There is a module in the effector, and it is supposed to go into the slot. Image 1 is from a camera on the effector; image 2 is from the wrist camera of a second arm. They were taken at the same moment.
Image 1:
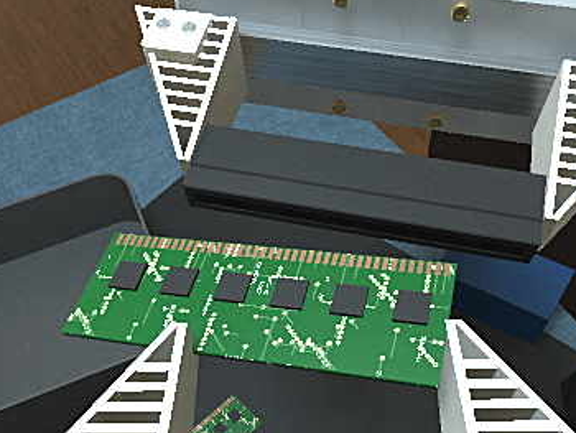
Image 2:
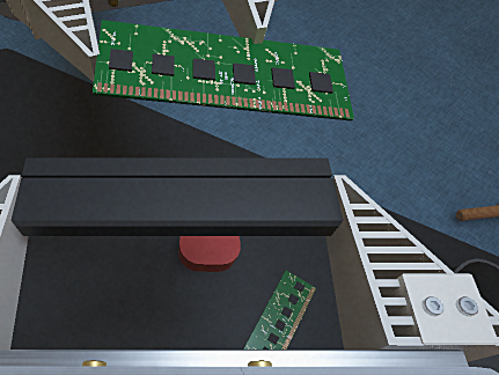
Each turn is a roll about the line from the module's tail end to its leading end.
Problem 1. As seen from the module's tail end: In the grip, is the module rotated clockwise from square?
No
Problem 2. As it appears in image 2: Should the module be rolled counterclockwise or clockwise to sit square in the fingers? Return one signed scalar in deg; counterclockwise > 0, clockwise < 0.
7
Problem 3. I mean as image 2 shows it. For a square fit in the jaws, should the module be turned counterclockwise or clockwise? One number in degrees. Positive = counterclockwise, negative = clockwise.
7
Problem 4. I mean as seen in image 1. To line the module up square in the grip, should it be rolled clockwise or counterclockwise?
Clockwise
